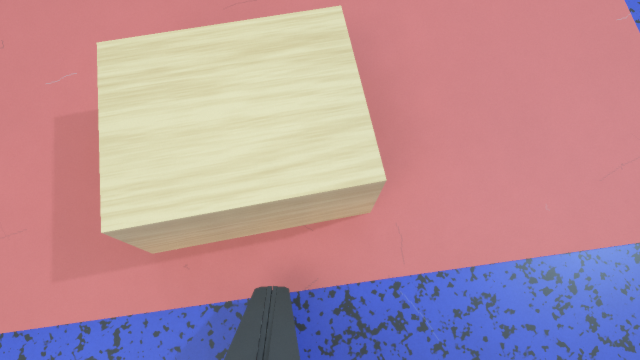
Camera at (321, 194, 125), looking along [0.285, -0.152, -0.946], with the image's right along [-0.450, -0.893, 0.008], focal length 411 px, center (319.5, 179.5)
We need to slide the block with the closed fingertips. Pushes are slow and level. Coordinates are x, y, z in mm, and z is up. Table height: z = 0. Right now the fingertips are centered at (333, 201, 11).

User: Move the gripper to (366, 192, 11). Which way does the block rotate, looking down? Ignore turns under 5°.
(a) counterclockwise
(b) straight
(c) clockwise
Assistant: b
